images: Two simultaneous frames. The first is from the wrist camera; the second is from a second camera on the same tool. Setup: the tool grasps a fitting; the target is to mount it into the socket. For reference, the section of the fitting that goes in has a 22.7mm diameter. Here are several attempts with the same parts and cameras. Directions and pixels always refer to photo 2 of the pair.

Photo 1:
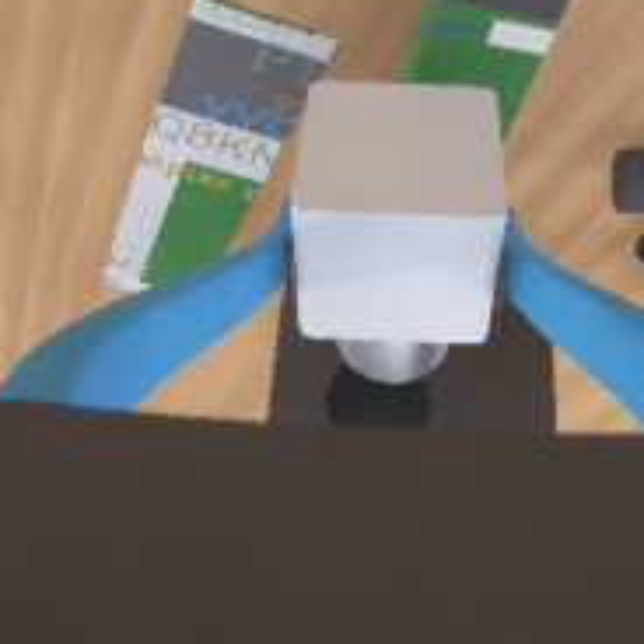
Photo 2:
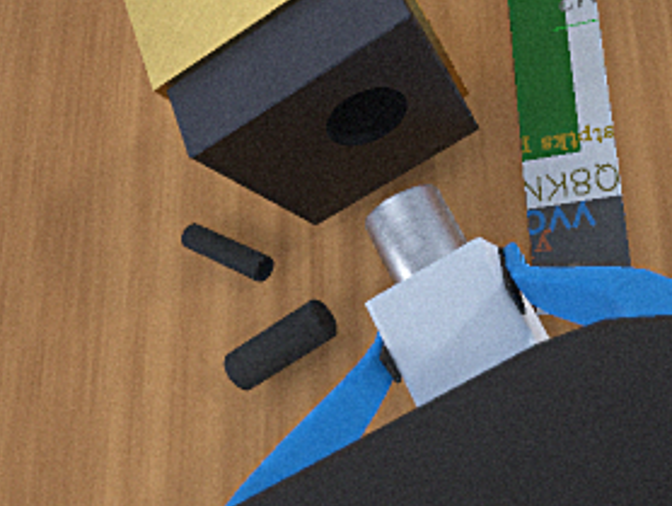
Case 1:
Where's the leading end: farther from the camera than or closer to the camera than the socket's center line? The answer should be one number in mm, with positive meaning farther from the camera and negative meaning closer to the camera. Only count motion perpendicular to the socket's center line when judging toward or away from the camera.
+1.8
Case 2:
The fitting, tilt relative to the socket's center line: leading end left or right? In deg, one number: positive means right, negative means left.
-3
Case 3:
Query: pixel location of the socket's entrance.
x=367, y=118
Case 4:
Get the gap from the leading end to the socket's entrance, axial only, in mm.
28.7

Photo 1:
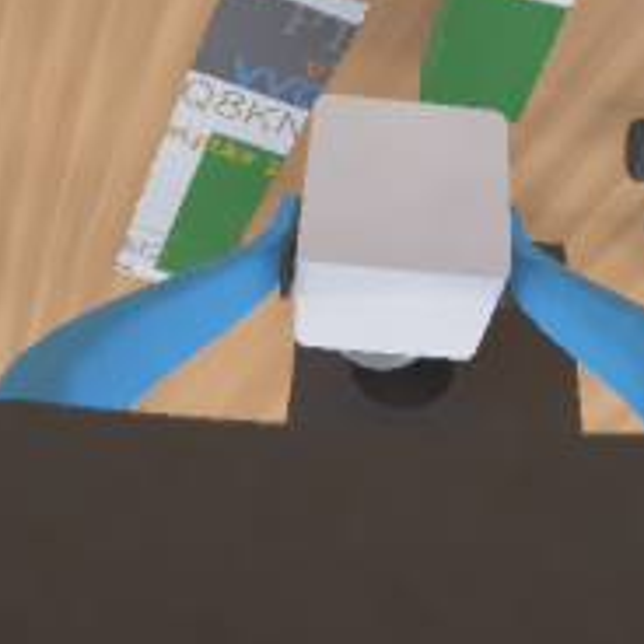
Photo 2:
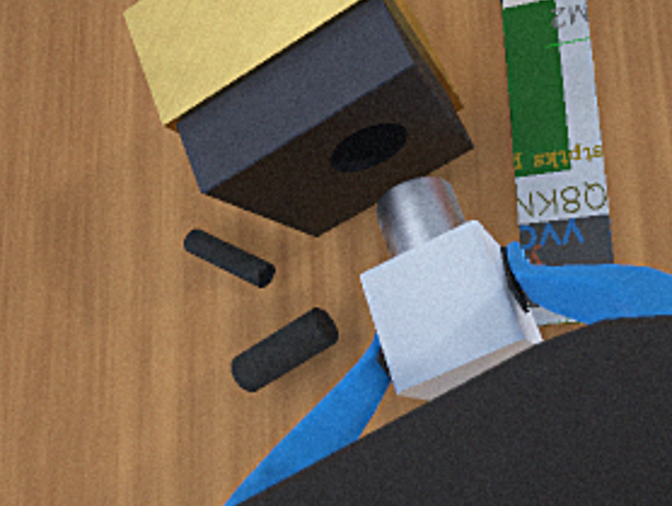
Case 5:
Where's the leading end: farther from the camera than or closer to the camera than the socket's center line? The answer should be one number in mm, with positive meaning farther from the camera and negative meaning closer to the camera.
-4.7
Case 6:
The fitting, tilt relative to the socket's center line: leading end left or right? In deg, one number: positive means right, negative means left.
+4
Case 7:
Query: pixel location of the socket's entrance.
x=369, y=148
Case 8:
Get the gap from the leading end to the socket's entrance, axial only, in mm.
22.3
